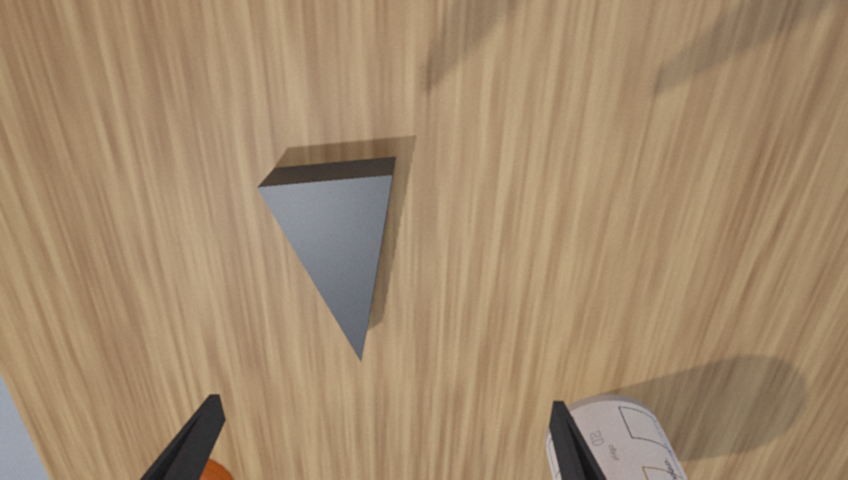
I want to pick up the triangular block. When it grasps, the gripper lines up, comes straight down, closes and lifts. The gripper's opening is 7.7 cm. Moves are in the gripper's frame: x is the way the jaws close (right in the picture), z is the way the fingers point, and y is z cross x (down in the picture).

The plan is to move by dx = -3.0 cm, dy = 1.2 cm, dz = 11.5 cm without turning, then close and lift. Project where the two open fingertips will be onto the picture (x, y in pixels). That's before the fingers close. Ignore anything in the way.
(256, 234) and (427, 236)

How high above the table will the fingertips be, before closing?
1.1 cm

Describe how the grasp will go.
It's held firmly, and lifts cleanly.

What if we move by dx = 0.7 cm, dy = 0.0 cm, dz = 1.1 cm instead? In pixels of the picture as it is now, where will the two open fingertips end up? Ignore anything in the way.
(267, 376) and (571, 381)

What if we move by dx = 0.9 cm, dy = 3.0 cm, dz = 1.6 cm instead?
(293, 442) and (559, 447)

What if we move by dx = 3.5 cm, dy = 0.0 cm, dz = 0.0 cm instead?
(369, 410) and (699, 416)

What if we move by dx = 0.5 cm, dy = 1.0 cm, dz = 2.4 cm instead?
(277, 368) and (545, 373)
